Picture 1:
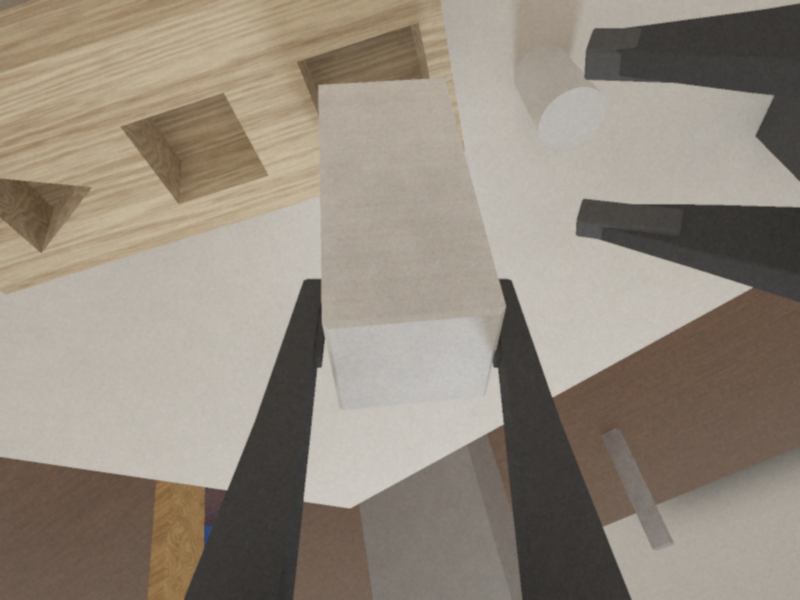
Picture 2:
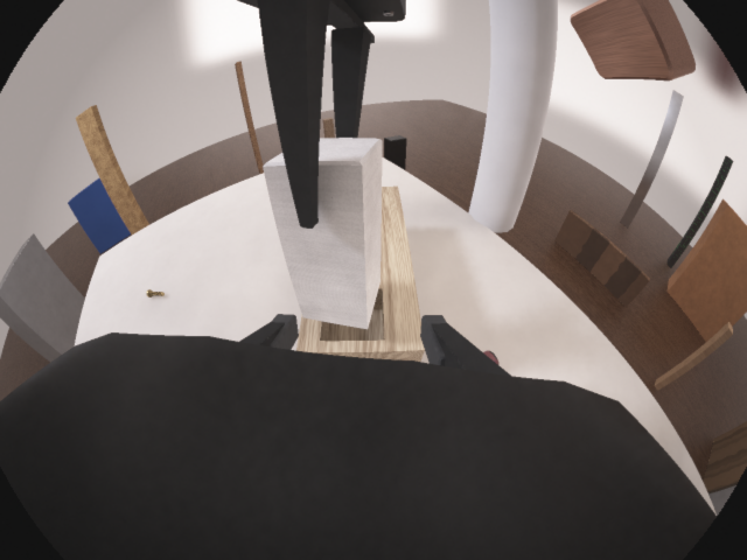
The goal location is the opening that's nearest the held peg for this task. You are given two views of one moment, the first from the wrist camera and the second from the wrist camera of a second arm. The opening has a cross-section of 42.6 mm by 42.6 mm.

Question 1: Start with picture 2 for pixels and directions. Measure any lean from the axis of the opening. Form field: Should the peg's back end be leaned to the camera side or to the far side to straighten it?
The back end should be leaned 5° to the camera side.
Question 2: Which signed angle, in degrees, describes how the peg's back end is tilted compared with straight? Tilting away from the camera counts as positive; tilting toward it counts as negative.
+5°
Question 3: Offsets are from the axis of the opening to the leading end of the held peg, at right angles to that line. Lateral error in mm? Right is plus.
-4.5 mm
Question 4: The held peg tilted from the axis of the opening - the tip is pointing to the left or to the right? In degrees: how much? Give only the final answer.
Left, 2°
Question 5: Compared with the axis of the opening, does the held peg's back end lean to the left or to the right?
Right
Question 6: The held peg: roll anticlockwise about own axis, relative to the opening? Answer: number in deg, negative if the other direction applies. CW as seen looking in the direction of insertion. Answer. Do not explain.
-12
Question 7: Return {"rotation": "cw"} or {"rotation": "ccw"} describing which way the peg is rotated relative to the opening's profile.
{"rotation": "cw"}
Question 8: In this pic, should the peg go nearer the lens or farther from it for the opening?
Nearer
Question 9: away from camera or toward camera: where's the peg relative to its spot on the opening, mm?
away from camera, 1.3 mm
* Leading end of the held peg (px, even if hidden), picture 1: (383, 132)
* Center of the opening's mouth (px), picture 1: (373, 97)
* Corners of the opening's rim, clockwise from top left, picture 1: (296, 61), (418, 22), (439, 127), (336, 159)
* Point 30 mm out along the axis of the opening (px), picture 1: (389, 146)
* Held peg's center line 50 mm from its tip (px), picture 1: (396, 233)
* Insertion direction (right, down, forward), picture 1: [-0.20, -0.77, 0.61]
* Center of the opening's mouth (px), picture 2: (352, 313)
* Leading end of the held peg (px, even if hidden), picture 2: (343, 300)
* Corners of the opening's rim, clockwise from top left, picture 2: (325, 290), (382, 288), (384, 340), (319, 340)
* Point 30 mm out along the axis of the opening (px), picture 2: (348, 286)
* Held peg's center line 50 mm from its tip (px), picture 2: (335, 235)
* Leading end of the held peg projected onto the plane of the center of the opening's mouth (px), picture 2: (346, 313)
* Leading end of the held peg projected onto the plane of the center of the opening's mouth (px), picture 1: (376, 108)
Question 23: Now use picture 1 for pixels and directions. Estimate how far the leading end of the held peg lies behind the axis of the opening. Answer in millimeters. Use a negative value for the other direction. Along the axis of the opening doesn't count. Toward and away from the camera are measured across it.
4.7
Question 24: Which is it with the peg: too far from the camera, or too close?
Too far from the camera, 4.7 mm.
